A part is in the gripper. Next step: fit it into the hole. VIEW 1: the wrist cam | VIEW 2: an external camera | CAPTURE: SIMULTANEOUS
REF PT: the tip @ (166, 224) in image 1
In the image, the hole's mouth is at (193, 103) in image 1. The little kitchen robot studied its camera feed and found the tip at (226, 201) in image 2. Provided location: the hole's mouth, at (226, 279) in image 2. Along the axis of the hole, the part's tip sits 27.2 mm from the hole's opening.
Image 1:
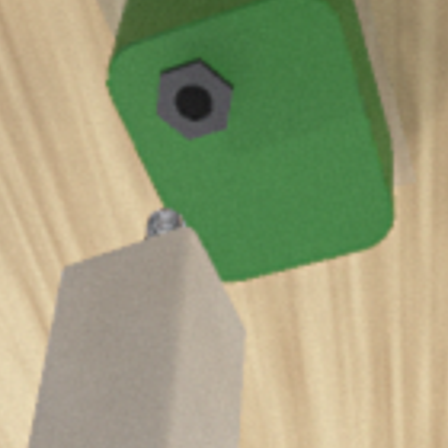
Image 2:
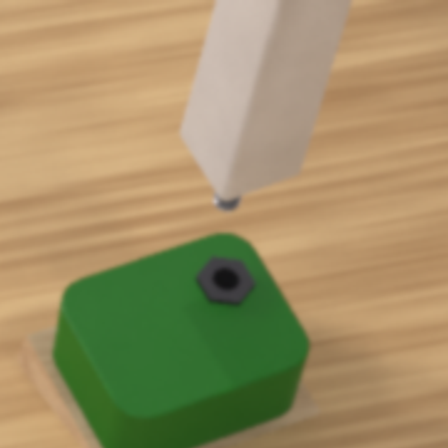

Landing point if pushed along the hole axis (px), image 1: (183, 122)

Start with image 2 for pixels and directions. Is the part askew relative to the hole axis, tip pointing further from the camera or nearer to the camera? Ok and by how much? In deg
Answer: Further, 1°
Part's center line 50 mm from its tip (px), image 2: (266, 61)
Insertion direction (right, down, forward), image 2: [-0.17, 0.47, 0.86]
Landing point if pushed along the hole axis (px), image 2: (209, 272)
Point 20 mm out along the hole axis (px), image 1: (181, 175)
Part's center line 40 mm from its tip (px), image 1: (142, 412)
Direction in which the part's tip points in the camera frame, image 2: [-0.20, 0.45, 0.87]

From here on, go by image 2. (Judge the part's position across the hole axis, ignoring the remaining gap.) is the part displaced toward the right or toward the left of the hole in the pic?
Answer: toward the left

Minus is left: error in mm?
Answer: -4.0 mm
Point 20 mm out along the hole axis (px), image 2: (238, 227)
